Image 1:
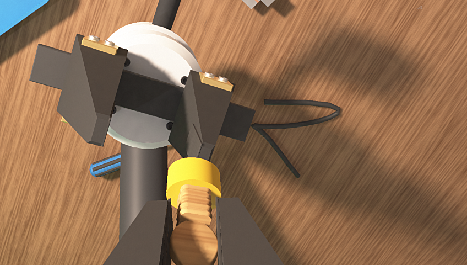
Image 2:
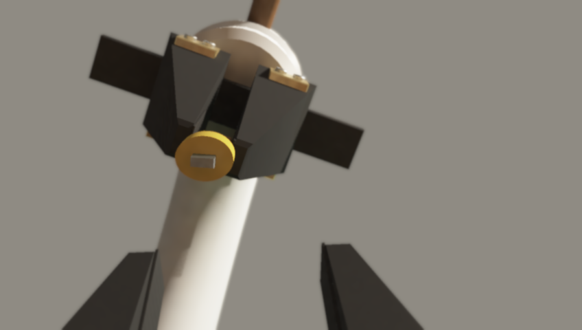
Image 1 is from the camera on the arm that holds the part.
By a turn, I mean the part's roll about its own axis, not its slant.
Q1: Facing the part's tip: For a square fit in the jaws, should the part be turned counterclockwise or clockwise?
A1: Clockwise
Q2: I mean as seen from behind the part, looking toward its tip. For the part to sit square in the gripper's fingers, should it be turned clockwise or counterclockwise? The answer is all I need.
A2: Counterclockwise
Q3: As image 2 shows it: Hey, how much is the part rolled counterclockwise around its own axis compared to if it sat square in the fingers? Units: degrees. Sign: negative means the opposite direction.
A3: 15
